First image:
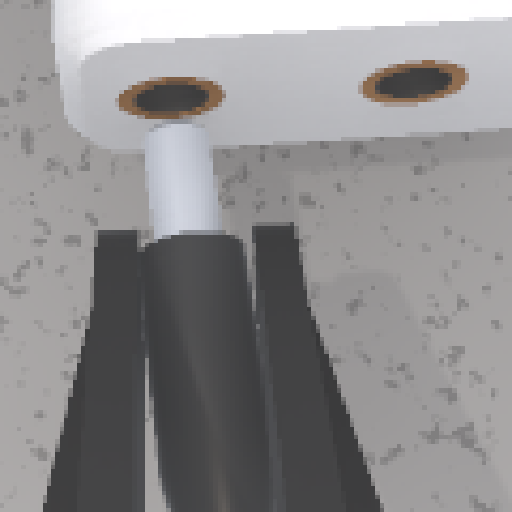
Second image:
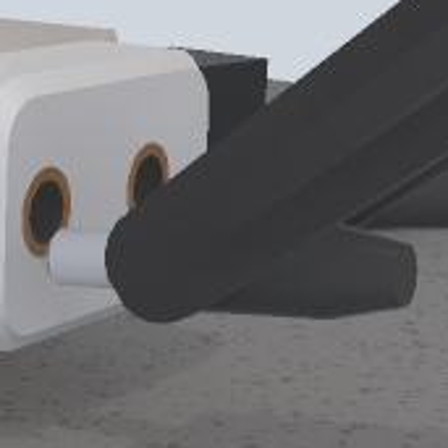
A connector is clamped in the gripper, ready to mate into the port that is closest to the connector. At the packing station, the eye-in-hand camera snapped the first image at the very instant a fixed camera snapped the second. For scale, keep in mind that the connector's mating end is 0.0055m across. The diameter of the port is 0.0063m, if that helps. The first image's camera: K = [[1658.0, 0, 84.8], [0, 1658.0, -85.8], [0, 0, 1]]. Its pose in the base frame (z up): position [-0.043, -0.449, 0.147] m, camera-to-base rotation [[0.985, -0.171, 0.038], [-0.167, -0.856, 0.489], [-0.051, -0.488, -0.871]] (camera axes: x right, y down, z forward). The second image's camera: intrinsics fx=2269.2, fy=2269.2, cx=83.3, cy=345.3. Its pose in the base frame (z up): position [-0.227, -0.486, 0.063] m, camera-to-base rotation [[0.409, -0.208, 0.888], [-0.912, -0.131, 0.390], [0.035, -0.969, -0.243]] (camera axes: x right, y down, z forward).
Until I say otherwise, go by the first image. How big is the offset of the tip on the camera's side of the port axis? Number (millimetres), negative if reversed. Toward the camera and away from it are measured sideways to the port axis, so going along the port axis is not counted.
-4.2

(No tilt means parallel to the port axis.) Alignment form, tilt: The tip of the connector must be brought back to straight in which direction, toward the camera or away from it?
The tip must be brought back 5° toward the camera.

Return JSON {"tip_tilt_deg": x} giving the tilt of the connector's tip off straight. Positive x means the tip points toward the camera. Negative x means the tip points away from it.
{"tip_tilt_deg": -5}

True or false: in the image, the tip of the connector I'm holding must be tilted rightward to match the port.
True

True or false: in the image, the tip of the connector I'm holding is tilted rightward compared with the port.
False
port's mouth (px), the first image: (171, 98)
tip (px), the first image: (174, 130)
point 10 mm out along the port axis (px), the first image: (180, 216)
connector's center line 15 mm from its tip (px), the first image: (196, 302)
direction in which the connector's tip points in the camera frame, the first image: [-0.08, -0.82, 0.56]
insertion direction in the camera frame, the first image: [-0.05, -0.87, 0.49]
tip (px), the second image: (55, 256)
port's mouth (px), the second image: (46, 212)
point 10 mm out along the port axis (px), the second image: (137, 225)
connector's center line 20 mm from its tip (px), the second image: (246, 266)
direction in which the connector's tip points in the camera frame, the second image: [-0.88, -0.07, 0.48]
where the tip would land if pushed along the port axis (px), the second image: (46, 254)
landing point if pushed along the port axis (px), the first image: (173, 117)

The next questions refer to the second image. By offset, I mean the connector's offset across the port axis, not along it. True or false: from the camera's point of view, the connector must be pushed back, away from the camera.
False

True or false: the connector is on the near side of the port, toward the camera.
False
